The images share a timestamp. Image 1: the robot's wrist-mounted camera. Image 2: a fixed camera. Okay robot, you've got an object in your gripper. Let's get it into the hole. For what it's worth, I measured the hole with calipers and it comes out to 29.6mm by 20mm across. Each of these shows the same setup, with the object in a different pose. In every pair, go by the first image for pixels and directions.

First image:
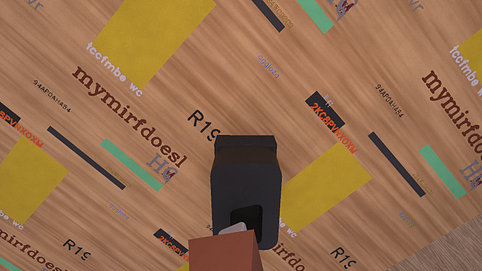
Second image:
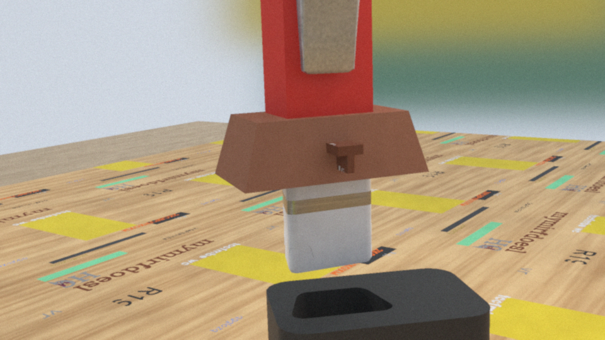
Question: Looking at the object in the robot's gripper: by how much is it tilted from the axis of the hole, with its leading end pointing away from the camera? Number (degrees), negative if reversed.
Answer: 0
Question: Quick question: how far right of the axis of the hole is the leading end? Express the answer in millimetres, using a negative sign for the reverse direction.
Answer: -6.5
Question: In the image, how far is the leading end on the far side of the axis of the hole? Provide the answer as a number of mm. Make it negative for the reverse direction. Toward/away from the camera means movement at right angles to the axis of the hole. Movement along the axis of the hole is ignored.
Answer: 3.0
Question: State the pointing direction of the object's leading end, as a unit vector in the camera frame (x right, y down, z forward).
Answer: [0.03, -0.34, 0.94]

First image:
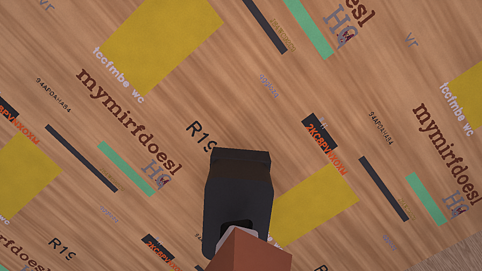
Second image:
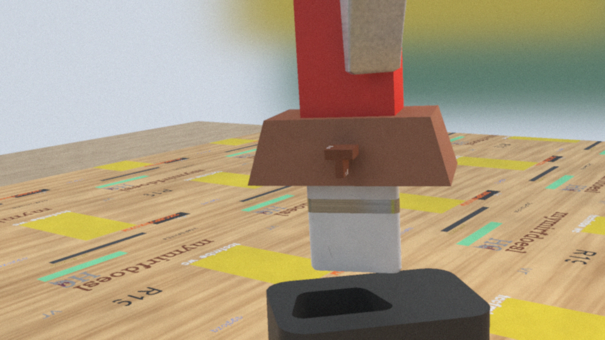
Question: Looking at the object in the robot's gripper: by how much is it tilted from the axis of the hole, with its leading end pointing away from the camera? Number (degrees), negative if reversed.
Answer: -1
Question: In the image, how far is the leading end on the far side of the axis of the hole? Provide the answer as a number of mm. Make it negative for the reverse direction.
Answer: -7.2
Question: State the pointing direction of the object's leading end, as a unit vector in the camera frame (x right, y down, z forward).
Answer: [0.03, -0.34, 0.94]
